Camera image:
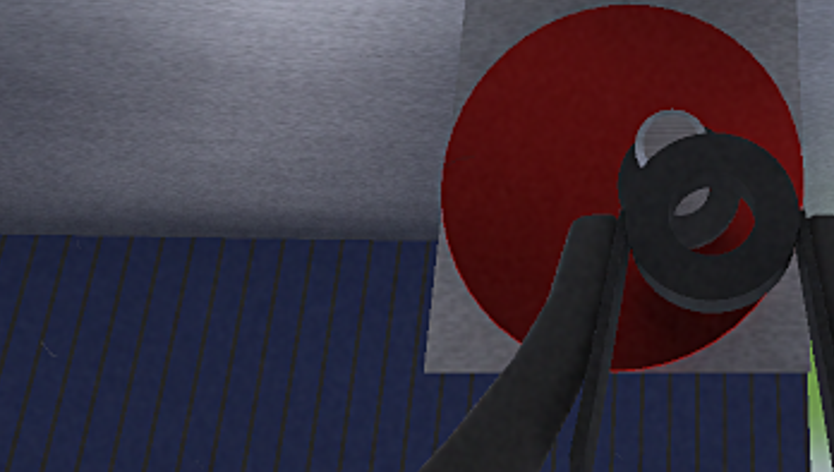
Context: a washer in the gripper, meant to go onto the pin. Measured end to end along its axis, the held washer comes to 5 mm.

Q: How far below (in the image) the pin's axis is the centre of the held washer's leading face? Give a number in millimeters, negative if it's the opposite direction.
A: +11.7
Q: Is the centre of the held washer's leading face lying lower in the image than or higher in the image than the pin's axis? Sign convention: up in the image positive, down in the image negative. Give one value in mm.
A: -11.7
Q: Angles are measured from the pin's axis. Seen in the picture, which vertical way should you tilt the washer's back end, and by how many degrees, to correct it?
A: Down, 14°
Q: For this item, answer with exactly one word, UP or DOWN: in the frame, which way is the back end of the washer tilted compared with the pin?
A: UP
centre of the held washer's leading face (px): (713,227)
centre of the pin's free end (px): (671,143)
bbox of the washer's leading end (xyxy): [629, 150, 796, 312]
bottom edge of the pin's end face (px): (670,172)
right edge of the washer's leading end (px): (796,226)
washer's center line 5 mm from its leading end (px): (712,212)
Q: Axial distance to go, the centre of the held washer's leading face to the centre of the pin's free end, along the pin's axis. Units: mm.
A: Unclear from nearly end-on: roughly 1 to 15 mm. A look from the side would help.
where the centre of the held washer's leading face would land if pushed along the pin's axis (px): (713,231)
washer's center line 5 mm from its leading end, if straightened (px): (713,222)
